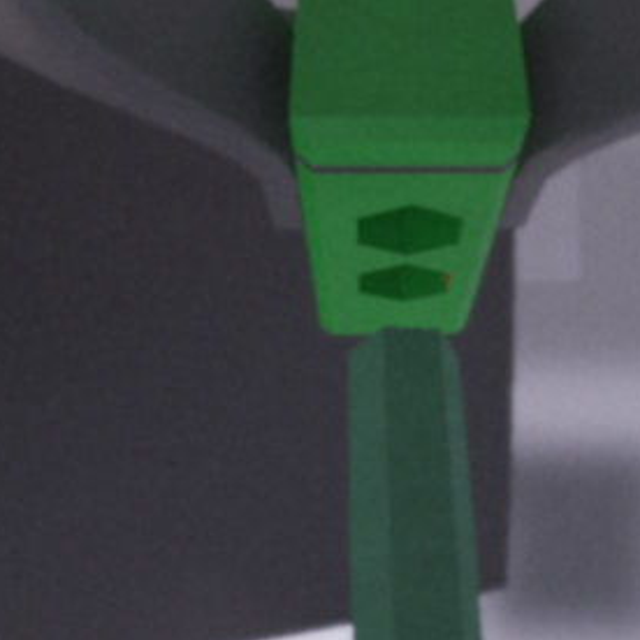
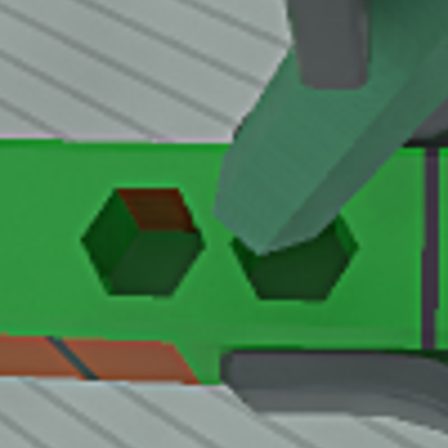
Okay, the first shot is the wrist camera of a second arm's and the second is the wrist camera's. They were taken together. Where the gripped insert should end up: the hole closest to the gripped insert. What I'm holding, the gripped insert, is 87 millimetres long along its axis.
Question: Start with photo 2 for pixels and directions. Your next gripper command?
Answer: Swing the gripped insert's back end 16 degrees left and 7 degrees to the far side, pivoting on its leading end. Turn it 23 degrees clockwise, as seen from its back end. Shift the gripped insert 1.2 mm right and 1.3 mm to the near side. Then push it straight in.
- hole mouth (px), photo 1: [409, 231]
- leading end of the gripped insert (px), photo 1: [403, 354]
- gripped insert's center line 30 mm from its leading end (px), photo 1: [416, 597]
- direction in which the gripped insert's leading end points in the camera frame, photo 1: [-0.02, -0.72, 0.70]
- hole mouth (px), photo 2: [294, 245]
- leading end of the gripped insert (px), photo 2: [268, 197]
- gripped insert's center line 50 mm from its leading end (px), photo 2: [399, 26]
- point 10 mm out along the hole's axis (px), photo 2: [287, 220]
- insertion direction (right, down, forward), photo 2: [0.00, 0.41, 0.91]
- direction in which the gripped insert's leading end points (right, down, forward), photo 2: [-0.29, 0.37, 0.88]
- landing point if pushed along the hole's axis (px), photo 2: [281, 238]
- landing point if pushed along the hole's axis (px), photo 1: [401, 237]
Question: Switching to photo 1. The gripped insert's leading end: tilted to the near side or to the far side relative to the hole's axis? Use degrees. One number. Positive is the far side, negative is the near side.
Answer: 17
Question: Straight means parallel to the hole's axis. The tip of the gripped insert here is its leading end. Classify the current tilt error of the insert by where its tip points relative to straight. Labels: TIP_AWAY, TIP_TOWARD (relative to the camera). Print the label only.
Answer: TIP_AWAY
